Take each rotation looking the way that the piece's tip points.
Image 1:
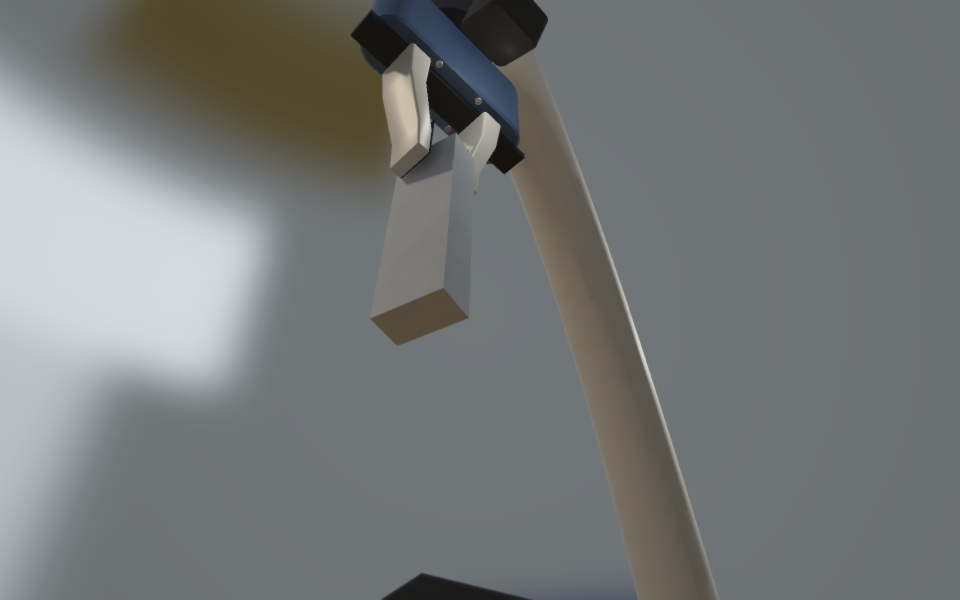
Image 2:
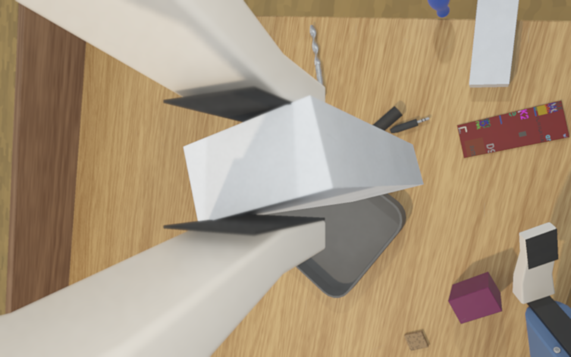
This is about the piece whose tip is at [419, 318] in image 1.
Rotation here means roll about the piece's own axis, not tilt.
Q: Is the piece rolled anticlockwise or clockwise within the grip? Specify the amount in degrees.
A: anticlockwise, 14.4°
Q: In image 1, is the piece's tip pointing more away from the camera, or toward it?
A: toward
